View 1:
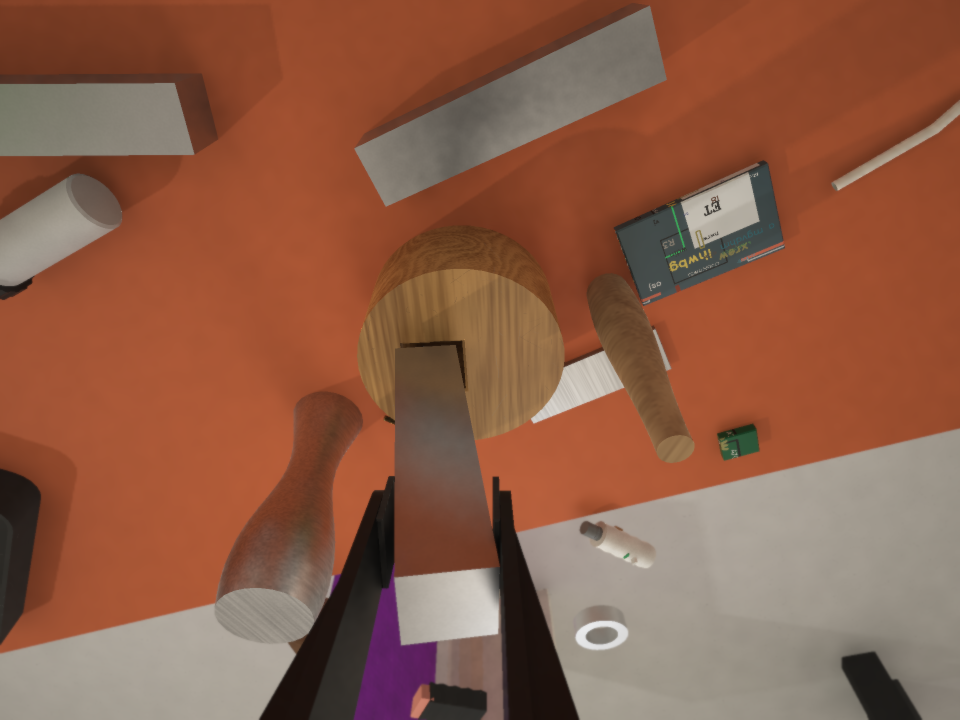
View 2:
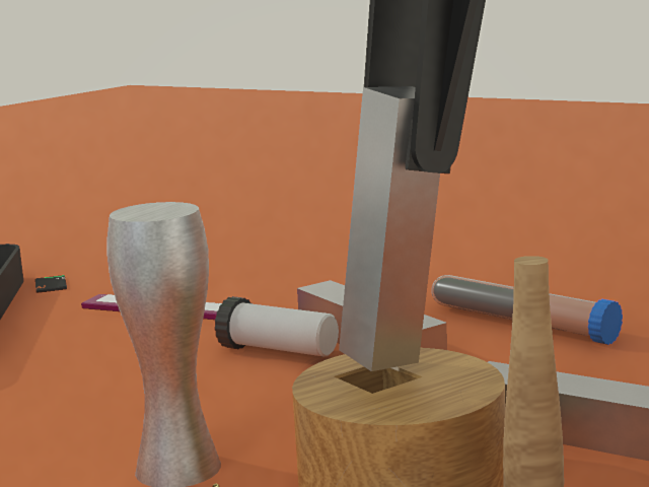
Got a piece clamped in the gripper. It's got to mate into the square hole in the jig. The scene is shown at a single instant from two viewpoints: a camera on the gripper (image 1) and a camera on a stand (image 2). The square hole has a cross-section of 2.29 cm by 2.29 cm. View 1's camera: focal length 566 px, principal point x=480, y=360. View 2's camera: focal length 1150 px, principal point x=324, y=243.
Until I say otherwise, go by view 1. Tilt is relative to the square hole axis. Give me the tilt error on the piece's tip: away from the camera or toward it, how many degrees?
Away from the camera, 6°
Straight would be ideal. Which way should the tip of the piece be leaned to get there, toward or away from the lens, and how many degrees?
Toward the lens, 6°
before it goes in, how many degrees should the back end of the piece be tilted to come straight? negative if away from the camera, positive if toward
-6°
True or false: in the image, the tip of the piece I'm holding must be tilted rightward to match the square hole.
True
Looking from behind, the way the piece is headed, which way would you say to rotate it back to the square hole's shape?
Counterclockwise.
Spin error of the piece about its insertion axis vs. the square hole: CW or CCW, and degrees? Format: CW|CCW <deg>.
CW 3
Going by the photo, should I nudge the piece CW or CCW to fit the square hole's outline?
Nudge it 3° CCW.
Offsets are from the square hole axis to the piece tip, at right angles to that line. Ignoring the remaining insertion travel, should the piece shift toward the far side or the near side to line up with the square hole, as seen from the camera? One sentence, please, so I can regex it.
It should shift toward the far side.
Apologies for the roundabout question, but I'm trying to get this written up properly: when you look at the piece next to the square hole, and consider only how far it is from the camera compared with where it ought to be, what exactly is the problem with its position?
It's too close to the camera
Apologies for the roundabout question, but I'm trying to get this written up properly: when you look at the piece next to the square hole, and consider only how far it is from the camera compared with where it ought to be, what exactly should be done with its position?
Move it farther from the camera
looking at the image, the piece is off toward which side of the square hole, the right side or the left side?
the left side
